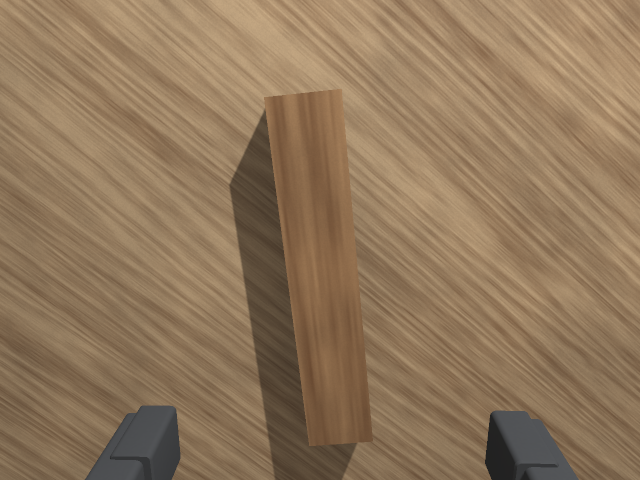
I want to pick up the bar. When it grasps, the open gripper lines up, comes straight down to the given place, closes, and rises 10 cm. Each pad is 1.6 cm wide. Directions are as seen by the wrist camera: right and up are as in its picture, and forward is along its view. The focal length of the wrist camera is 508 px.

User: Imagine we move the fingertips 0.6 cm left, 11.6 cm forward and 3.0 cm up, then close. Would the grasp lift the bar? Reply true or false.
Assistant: false

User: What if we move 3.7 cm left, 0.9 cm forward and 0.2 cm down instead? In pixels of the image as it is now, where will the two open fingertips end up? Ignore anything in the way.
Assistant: (66, 427) and (354, 431)

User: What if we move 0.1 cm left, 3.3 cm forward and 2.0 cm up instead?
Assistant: (202, 341) and (454, 344)

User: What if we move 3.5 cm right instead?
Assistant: (302, 433) and (611, 438)

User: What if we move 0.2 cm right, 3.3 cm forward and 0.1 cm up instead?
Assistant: (210, 395) and (461, 398)

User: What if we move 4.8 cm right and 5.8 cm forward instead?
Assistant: (337, 378) and (558, 381)

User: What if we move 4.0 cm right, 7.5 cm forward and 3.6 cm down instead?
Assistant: (318, 450) and (522, 454)

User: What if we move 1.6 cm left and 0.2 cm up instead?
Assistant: (123, 425) and (430, 430)

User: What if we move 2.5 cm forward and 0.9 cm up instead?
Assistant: (199, 378) and (462, 381)
